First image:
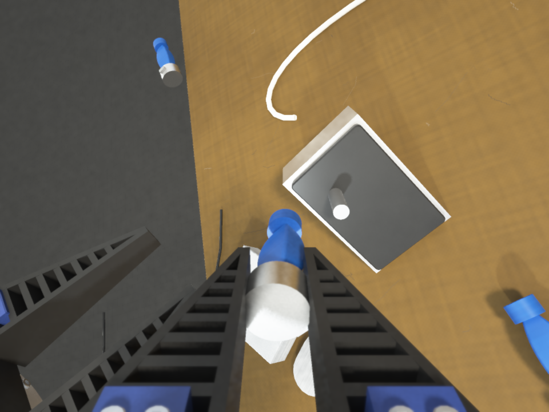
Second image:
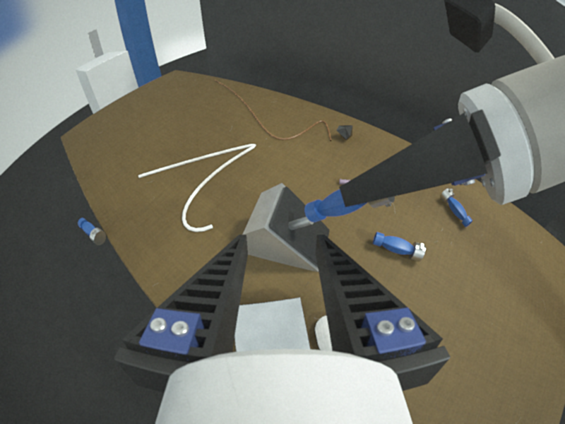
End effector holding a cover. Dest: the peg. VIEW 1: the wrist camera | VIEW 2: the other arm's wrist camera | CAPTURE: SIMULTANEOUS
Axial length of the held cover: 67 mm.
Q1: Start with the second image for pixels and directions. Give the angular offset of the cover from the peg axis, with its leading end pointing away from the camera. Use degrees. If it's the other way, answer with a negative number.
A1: 3
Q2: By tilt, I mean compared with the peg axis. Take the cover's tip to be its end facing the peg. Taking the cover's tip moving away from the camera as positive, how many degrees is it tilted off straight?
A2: 3°
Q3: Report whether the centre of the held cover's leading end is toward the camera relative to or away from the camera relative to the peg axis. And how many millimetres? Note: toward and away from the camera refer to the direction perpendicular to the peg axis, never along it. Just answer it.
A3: Toward, 30.7 mm
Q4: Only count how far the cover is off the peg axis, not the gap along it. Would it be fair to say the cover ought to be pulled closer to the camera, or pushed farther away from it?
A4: pushed
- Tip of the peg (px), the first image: [341, 212]
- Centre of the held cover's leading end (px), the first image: [285, 223]
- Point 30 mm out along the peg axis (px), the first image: [350, 237]
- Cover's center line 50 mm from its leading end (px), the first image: [278, 282]
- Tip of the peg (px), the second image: [311, 219]
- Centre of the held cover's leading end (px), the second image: [311, 212]
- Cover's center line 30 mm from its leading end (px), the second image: [342, 201]
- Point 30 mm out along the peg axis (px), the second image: [337, 211]
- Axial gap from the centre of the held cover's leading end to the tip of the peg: 24.0 mm
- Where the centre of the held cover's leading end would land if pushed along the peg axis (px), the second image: [289, 219]
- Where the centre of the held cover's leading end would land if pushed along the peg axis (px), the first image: [285, 204]
